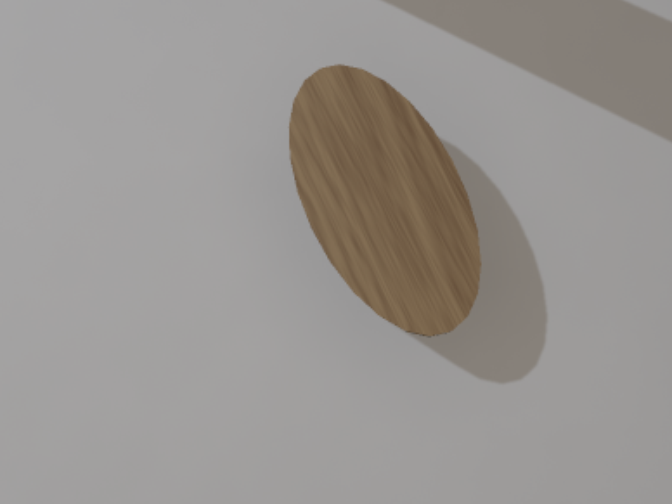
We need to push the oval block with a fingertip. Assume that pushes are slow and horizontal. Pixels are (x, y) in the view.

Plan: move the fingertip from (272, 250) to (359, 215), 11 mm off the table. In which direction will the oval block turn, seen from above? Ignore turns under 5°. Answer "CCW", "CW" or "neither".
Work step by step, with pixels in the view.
In the view, it goes mostly right.
The center of mass is at (385, 202).
The push's line passes through the center of mass.
Pushing right, through the center of mass, slides it with almost no turn.
Answer: neither
